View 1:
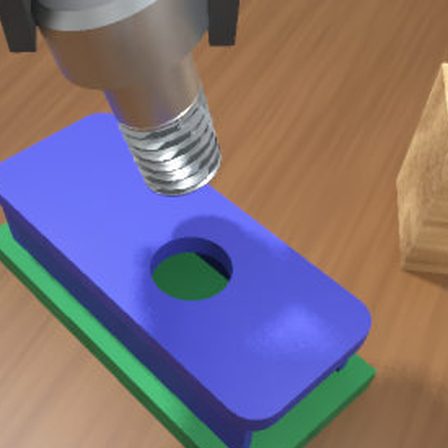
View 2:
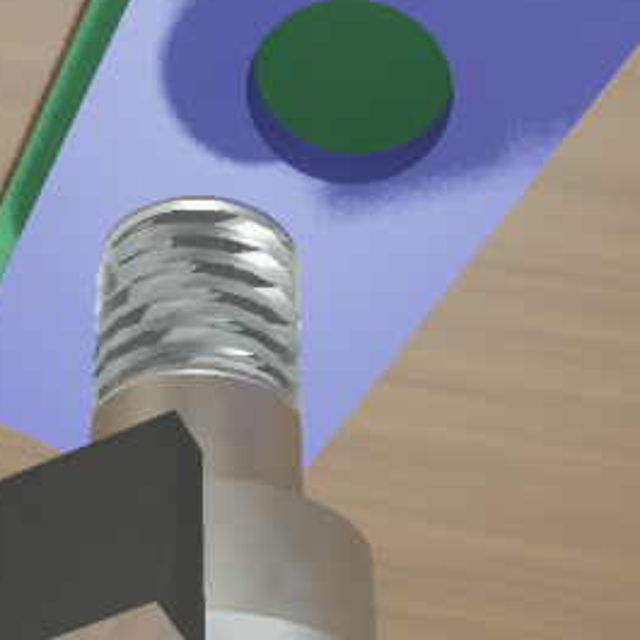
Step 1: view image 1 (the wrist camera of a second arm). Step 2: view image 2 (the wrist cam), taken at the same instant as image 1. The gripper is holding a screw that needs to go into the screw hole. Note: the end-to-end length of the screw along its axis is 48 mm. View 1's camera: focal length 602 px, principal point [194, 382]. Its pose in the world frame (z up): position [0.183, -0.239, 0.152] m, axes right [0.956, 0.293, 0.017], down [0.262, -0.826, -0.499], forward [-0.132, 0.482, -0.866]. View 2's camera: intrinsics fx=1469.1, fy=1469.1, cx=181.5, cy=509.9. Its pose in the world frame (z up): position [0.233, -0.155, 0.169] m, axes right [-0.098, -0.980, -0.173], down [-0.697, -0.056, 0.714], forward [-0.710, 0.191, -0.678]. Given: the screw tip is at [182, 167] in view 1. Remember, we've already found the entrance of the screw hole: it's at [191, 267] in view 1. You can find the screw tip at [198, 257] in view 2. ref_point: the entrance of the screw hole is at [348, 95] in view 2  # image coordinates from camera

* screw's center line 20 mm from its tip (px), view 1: [156, 96]
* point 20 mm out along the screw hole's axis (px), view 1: [192, 209]
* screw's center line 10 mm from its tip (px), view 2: [197, 340]
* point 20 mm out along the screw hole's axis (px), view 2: [327, 208]
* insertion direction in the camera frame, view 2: [0.17, -0.71, 0.68]
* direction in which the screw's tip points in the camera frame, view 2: [0.02, -0.87, 0.49]
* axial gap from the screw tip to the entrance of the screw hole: 19 mm
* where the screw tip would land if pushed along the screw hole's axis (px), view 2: [228, 149]
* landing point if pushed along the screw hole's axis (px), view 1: [182, 226]
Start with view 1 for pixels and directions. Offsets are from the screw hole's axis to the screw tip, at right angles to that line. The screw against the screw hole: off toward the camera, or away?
away
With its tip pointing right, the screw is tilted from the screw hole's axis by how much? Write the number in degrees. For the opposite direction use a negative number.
16
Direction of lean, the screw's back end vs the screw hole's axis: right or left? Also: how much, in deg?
16° left
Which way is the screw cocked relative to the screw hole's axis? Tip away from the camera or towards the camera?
away
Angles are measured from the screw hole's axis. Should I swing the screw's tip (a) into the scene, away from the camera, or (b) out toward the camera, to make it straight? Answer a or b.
b
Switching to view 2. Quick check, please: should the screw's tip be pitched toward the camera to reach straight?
No
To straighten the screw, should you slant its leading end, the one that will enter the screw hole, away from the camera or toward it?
away
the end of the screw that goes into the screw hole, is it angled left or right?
left
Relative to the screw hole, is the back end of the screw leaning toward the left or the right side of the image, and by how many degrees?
Toward the right side, 11 degrees
